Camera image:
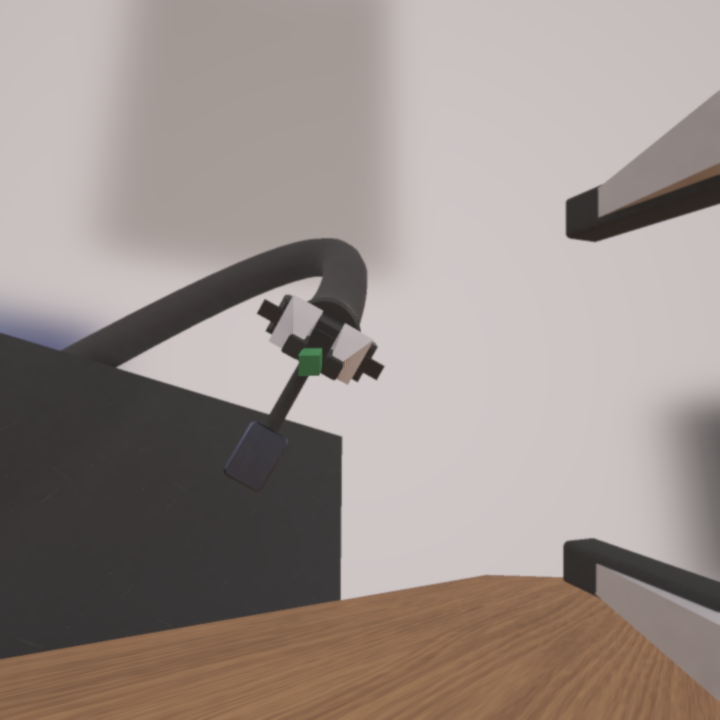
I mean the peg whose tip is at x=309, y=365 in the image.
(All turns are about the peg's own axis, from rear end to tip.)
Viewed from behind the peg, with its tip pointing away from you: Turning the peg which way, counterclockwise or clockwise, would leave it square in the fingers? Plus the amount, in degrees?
Counterclockwise, 29°
